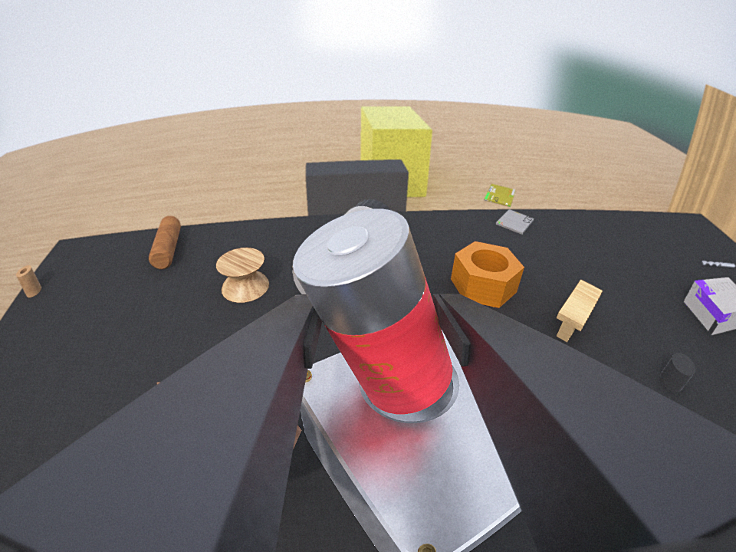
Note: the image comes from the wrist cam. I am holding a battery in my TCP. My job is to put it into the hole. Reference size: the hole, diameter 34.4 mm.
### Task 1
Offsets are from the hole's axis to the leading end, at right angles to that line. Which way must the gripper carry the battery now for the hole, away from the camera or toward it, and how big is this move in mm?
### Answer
Away from the camera, 2.3 mm.

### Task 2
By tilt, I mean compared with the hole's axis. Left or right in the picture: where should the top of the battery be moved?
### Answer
Right

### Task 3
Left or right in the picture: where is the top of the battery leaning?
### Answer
Left

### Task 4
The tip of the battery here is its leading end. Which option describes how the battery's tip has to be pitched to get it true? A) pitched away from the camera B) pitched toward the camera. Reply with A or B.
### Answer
B

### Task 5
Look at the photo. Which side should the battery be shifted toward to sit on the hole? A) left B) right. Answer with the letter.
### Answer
B

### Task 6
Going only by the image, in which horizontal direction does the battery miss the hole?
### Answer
Leftward
